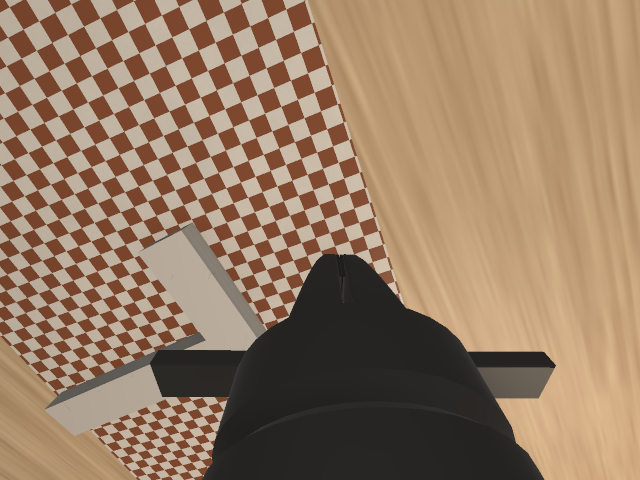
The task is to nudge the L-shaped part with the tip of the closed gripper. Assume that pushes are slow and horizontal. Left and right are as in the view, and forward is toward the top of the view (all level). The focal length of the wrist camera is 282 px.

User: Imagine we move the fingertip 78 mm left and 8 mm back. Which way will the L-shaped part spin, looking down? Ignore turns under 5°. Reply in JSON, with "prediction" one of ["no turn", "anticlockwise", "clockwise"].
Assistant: {"prediction": "anticlockwise"}

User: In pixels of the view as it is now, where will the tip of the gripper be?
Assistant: [192, 279]

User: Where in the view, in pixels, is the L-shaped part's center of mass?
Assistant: [168, 352]

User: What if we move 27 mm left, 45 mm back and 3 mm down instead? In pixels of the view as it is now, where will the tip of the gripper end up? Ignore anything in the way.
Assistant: [291, 332]

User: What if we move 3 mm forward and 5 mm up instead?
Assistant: [339, 264]

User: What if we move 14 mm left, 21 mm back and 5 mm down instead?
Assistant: [312, 294]
